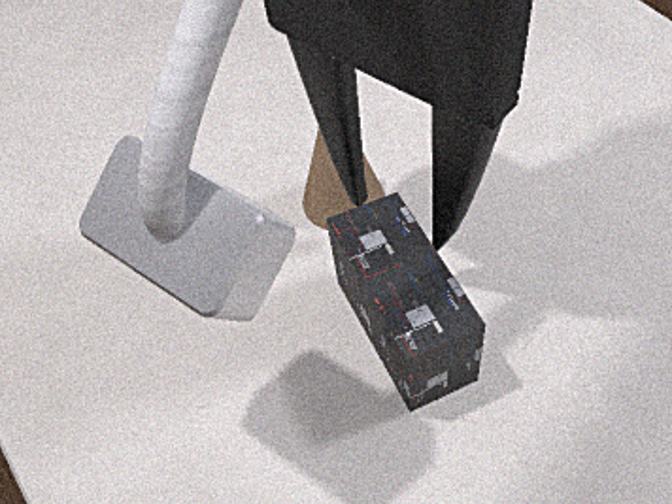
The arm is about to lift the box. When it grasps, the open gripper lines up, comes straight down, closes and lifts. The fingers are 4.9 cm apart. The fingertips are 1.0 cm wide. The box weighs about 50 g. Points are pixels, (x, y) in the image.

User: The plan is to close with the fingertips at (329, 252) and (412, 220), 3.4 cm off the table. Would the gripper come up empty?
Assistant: No.
